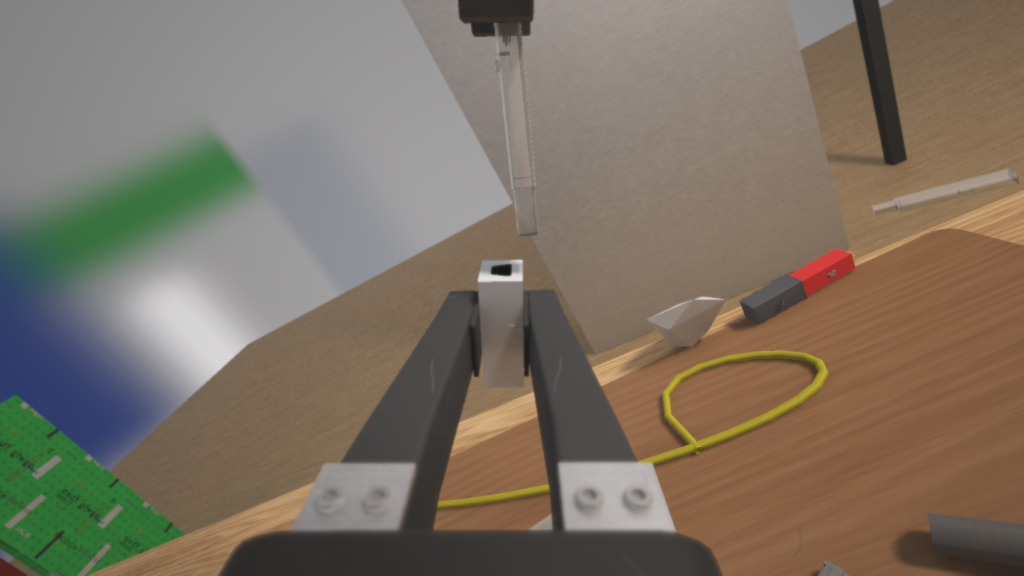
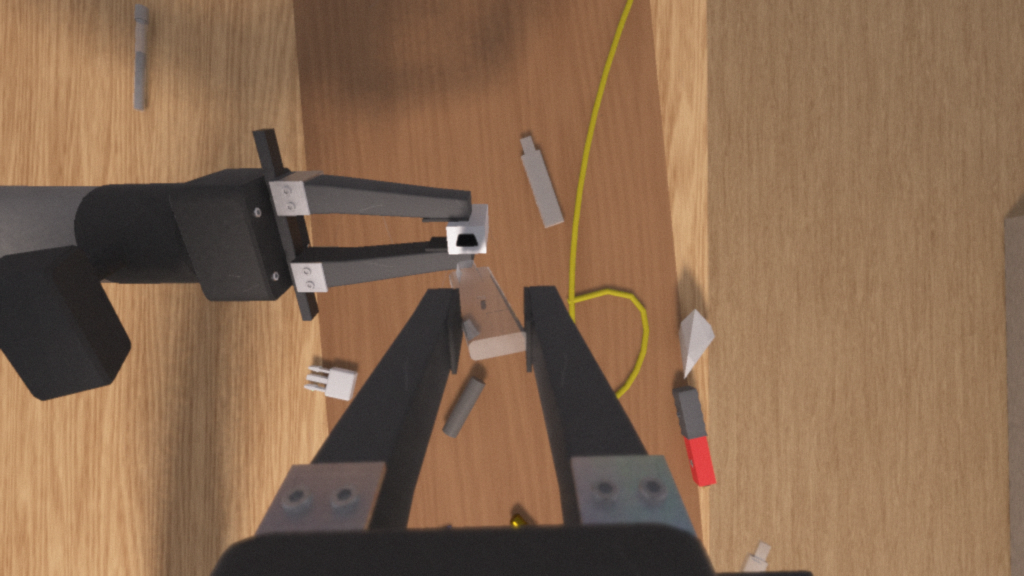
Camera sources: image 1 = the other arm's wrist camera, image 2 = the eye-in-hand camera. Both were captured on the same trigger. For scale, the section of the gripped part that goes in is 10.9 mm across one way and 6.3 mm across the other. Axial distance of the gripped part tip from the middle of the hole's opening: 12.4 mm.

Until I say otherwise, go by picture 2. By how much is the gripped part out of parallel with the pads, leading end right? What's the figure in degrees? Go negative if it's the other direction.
-12
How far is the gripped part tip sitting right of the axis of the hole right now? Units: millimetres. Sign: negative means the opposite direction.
+2.5
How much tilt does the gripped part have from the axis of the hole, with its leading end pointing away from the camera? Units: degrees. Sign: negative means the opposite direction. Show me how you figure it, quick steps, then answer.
Leading end at (466, 266)
50 mm back along its center line: (481, 304)
If it were straight, that would be at (455, 316)
The difference has a component of 16.1 px toward the camera
At about 2.26 px/mm, that's 16.1 / 2.26 = 7.1 mm
Its back end leans asin(7.1 / 50) = 8° that way, so its leading end points away from the camera
Answer: +8
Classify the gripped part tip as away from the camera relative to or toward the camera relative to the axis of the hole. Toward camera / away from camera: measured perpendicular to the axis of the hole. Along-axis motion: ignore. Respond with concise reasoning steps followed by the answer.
Picture 2: leading end at (466, 266), hole at (466, 240)
Picture 1: leading end at (528, 234), hole at (501, 270)
Let g be the gap along the axis, d the offset away from picture 2's camera, and s the offset to the right in picture 2
s ≈ 2.5 mm
In picture 2 it looks 12.5 mm out along the axis: 0.35 g + 0.94 d - 0.02 s = 12.5
In picture 1 it looks 11.4 mm out along the axis: 0.93 g - 0.11 d + 0.35 s = 11.4
Solving: g = 12.4 mm, d = 8.8 mm
Answer: away
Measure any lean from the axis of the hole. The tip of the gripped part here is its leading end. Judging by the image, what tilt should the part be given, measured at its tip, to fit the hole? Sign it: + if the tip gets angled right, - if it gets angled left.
10°
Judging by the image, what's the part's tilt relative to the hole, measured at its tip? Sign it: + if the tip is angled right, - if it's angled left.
-10°
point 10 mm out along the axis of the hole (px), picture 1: (500, 242)
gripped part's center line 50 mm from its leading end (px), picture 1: (511, 71)
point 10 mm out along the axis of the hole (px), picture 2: (464, 247)
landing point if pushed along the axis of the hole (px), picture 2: (467, 257)
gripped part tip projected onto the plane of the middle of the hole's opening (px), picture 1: (528, 269)
